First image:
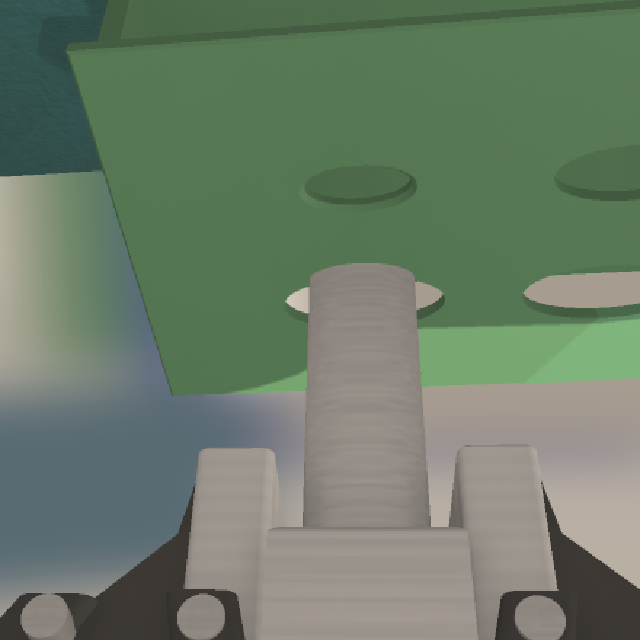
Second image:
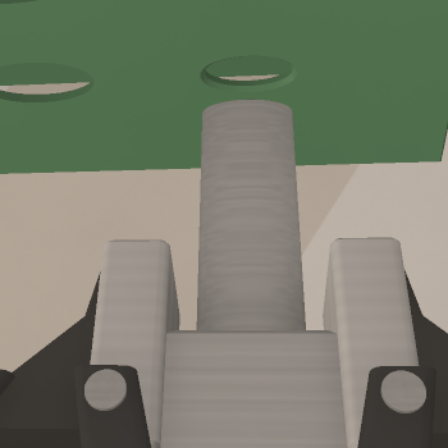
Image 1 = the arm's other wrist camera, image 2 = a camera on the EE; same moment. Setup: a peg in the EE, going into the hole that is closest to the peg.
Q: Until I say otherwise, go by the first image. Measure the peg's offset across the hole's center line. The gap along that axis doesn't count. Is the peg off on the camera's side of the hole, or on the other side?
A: the other side
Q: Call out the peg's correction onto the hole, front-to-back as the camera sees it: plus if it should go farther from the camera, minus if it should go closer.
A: -4.2 mm
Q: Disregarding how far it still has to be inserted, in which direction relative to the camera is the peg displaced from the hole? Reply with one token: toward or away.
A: away
